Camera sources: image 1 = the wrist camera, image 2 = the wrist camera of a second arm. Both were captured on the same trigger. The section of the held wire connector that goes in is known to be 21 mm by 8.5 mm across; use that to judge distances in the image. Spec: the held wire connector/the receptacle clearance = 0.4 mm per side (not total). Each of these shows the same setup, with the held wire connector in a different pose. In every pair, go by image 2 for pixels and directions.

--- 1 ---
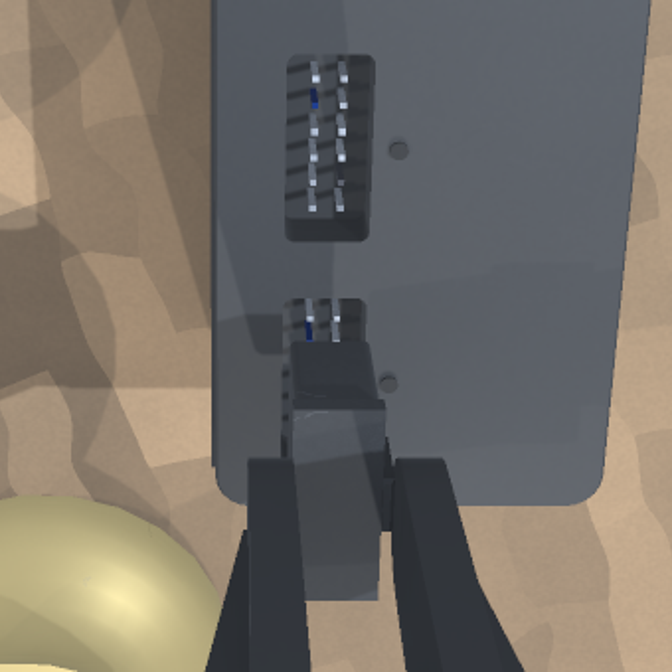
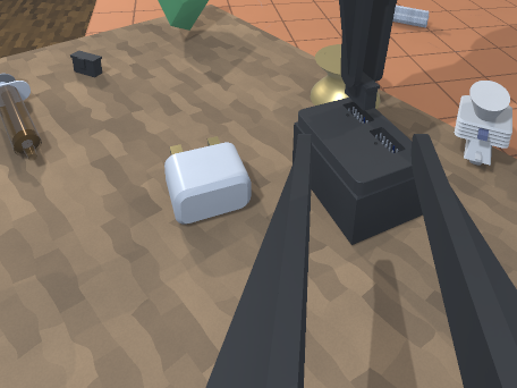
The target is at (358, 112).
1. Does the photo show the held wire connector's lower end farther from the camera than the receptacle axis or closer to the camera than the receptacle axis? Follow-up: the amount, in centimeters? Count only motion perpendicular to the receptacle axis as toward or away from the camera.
0.00 cm
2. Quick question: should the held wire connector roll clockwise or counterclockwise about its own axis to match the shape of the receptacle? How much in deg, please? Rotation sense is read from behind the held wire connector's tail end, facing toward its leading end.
0°
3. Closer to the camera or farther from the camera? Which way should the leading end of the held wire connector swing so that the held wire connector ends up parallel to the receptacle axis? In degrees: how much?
0°
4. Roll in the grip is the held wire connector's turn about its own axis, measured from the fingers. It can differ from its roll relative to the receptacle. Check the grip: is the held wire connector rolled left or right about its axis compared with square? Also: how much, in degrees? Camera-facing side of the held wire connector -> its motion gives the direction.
0°
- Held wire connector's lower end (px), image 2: (359, 100)
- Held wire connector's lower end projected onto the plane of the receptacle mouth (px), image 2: (358, 112)

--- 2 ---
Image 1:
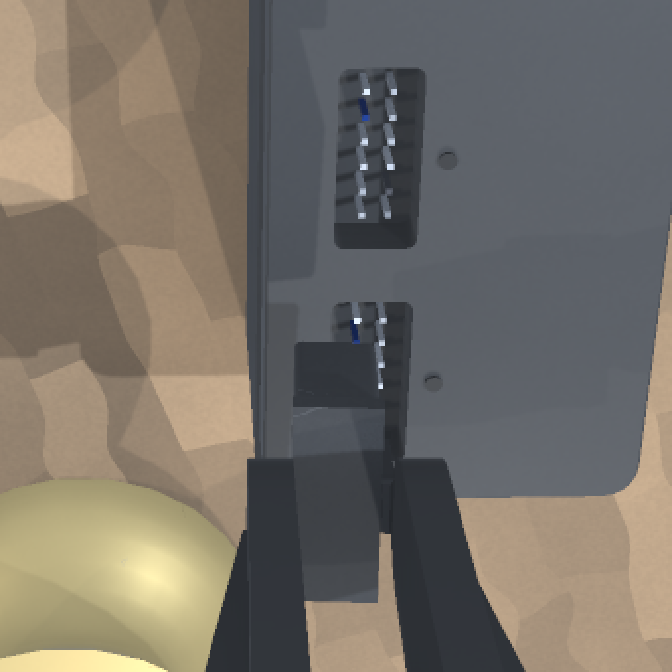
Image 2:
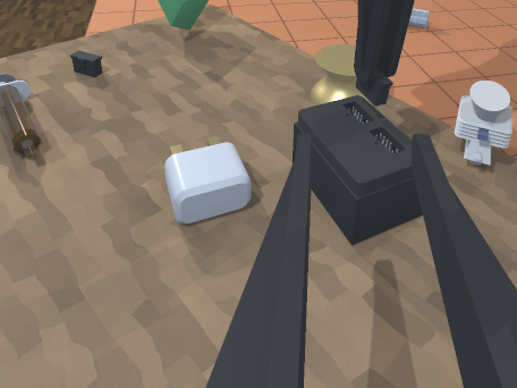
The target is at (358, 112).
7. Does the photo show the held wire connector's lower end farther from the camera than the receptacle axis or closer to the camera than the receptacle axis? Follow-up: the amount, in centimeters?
Farther, 0.12 cm
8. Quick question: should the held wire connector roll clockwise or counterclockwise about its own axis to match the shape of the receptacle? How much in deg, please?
0°
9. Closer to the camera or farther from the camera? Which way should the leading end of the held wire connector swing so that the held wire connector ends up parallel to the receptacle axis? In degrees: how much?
Closer, 1°
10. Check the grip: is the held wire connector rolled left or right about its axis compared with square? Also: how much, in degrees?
0°
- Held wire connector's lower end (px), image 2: (370, 95)
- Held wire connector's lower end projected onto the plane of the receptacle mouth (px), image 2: (368, 112)

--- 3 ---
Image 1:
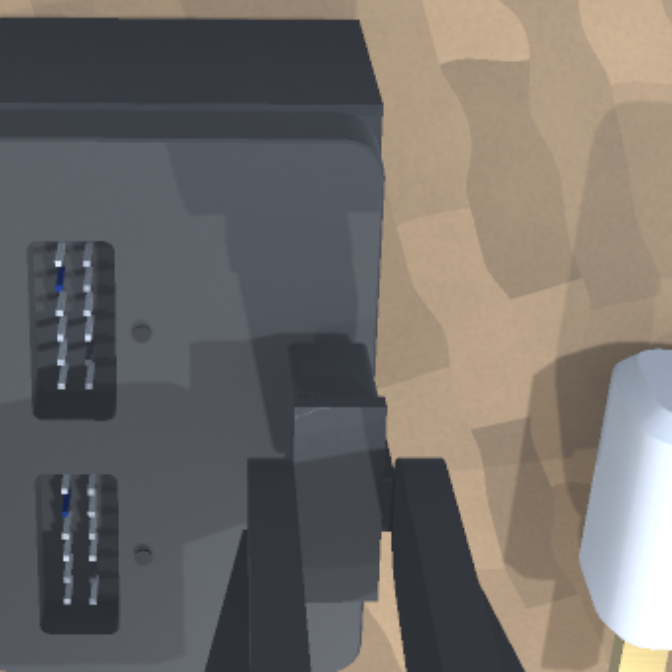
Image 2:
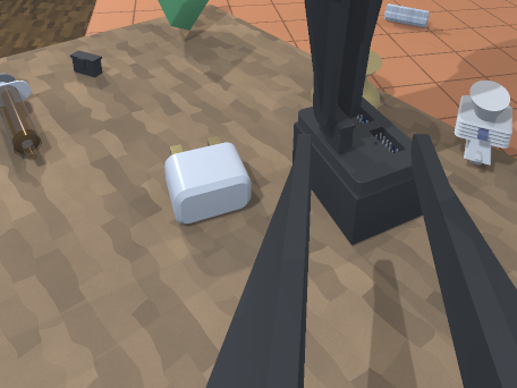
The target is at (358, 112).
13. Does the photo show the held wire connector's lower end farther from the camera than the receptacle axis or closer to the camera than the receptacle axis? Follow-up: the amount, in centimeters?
Closer, 3.08 cm
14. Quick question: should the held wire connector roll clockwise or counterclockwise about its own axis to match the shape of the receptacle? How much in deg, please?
0°
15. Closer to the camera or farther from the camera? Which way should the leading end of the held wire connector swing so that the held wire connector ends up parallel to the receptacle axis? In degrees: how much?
Closer, 2°
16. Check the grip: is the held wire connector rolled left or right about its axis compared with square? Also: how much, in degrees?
0°
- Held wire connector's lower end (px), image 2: (334, 138)
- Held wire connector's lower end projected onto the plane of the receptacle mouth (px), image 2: (334, 142)

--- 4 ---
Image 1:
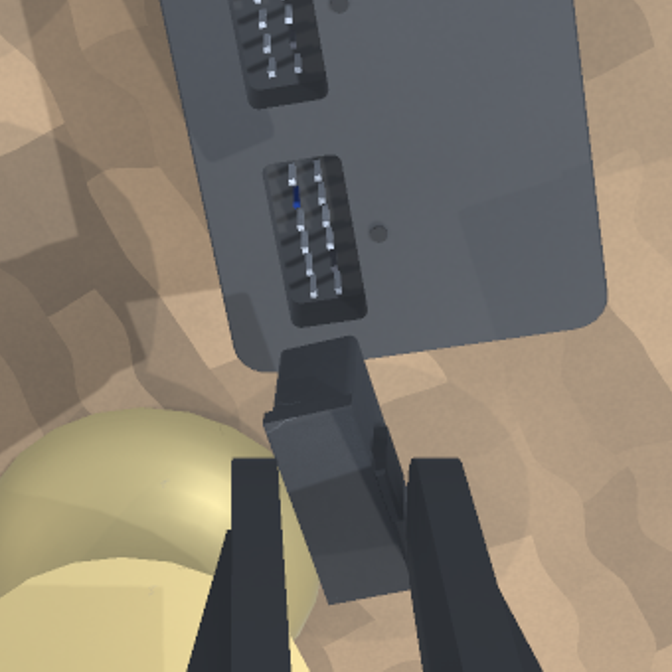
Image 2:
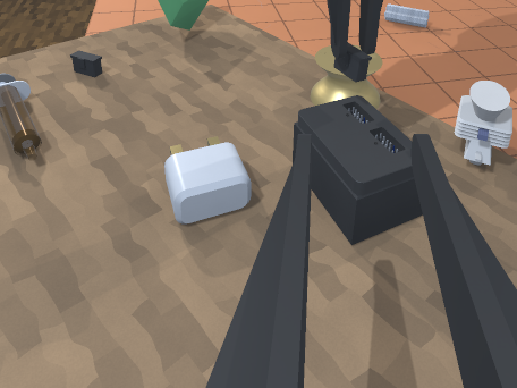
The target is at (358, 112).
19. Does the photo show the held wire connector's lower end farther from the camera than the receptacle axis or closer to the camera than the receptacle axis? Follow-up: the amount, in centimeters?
Farther, 0.90 cm
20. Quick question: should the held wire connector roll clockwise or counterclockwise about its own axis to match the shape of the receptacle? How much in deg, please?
Clockwise, 7°
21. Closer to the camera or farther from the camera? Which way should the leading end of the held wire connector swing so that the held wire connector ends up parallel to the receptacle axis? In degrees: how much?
Farther, 2°
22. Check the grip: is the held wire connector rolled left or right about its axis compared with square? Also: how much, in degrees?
Right, 18°
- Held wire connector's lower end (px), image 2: (349, 73)
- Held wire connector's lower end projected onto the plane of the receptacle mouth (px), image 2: (346, 102)

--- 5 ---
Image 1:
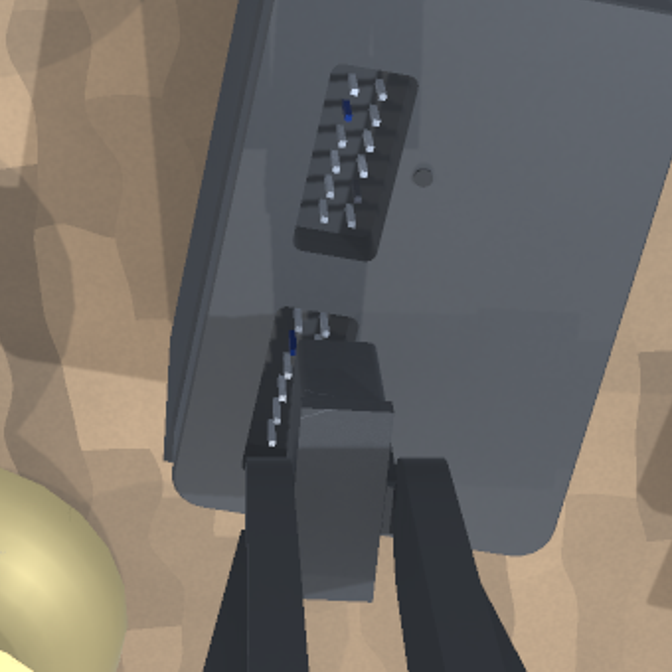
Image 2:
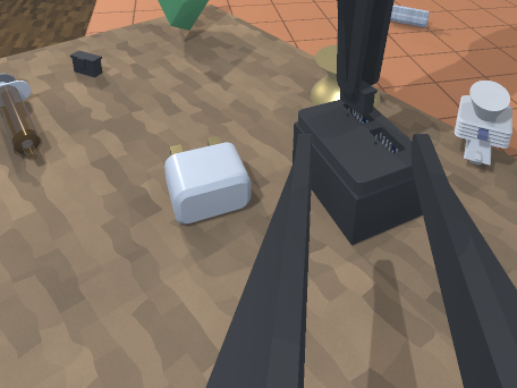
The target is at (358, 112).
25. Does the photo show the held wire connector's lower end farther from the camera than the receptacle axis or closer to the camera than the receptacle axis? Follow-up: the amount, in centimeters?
Closer, 0.22 cm
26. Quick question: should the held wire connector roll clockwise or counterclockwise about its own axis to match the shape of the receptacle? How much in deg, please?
Clockwise, 7°
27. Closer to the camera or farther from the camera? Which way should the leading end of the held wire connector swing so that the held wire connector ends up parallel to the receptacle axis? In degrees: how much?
0°
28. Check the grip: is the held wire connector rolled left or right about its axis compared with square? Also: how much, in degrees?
Left, 3°
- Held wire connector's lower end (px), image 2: (355, 105)
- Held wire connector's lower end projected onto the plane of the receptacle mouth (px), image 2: (354, 114)
